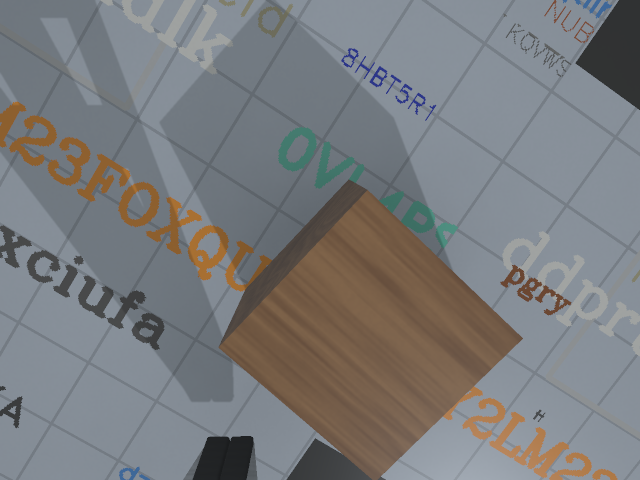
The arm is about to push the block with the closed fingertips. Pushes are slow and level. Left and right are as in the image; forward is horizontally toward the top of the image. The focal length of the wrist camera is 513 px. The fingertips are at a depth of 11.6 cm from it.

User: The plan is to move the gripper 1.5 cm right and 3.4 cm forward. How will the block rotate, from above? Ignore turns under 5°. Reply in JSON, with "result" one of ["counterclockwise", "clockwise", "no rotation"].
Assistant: {"result": "clockwise"}
